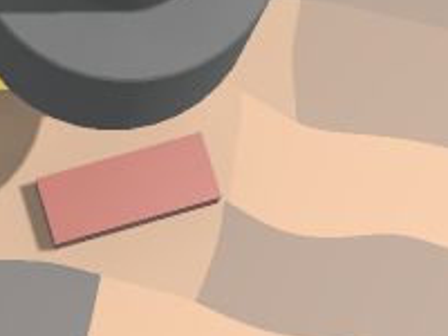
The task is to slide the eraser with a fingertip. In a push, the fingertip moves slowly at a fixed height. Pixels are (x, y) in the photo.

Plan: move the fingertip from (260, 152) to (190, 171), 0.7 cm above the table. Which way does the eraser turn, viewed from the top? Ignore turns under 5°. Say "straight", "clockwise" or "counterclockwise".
straight
